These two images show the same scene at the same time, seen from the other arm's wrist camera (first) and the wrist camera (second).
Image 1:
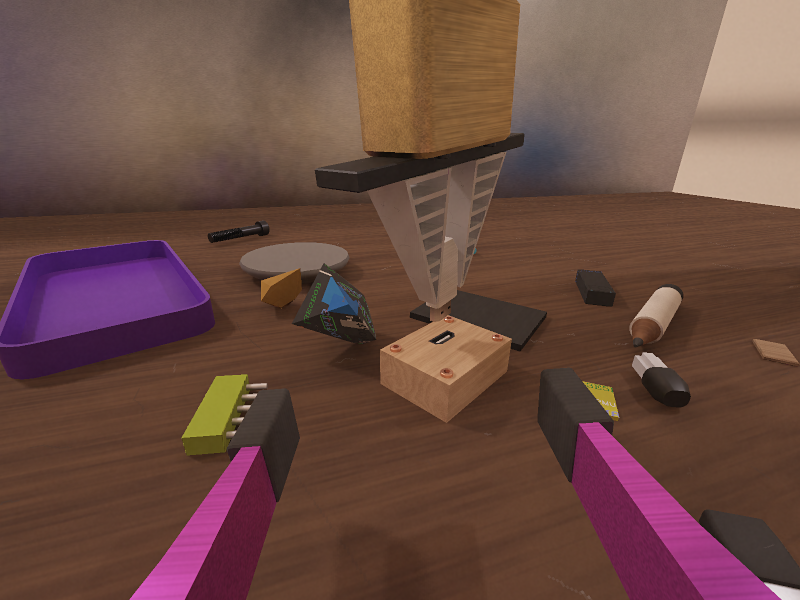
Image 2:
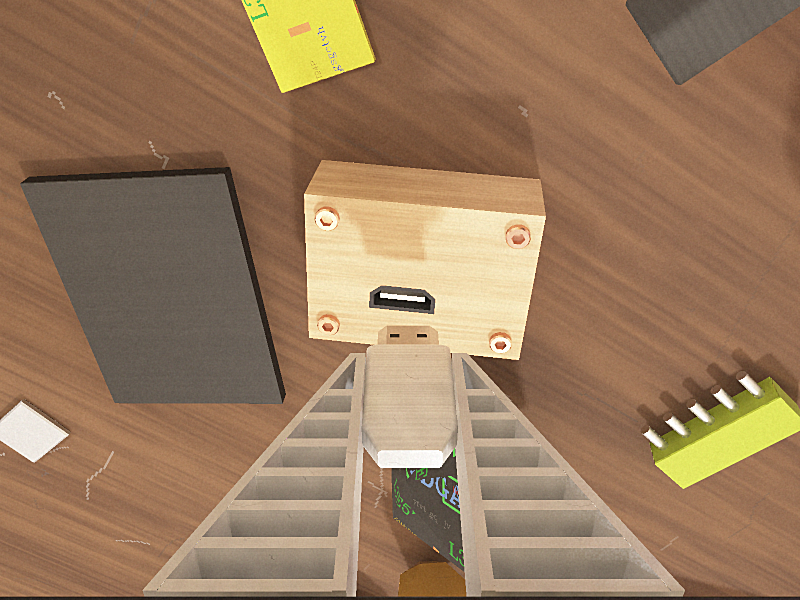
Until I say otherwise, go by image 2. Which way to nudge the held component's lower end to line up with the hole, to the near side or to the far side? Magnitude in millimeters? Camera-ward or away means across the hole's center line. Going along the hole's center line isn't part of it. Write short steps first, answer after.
Image 2: tip at (408, 332), hole at (402, 299)
Image 1: tip at (441, 316), hole at (443, 337)
Let g be the gap along the axis, d the offset away from image 2's camera, and s the offset to the right in image 2
s ≈ 2.8 mm
In image 2 it looks 7.4 mm out along the axis: 0.57 g + 0.82 d - 0.01 s = 7.4
In image 1 it looks 10.9 mm out along the axis: 0.88 g + 0.31 d - 0.37 s = 10.9
Solving: g = 13.7 mm, d = -0.5 mm
Answer: 0.5 mm to the far side
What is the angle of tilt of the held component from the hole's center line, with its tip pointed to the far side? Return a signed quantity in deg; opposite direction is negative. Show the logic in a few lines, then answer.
If it were straight, the held component would be seen about 37° from end-on
It's seen about 37° from end-on
Its back end leans 37 - 37 = 0°
Answer: 0
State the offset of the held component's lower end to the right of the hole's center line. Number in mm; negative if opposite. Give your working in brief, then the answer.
Tip at (408, 332), hole at (402, 299)
Gap along the axis ≈ 13.8 mm
Pushed straight in, it lands at (413, 299)
Its miss has a component of 11.1 px right
Scale that way ≈ 3.99 px/mm
Offset = 11.1 / 3.99 = 2.8 mm
Answer: 2.8
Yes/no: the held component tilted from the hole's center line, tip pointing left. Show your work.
Tip at (408, 332)
30 mm back along its center line: (409, 422)
If it were straight, that would be at (393, 422)
The difference has a component of 16.2 px right
At about 5.05 px/mm, that's 16.2 / 5.05 = 3.2 mm
Its back end leans asin(3.2 / 30) = 6° that way, so its tip points left
Answer: yes
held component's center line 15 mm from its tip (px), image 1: (441, 289)
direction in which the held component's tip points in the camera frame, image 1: [0.05, 0.88, 0.47]
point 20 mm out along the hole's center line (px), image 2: (392, 348)
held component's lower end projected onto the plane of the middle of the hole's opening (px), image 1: (440, 339)
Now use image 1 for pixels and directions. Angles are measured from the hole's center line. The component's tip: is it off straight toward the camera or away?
Away, by 5°.
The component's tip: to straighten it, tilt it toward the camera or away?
Toward, by 5°.
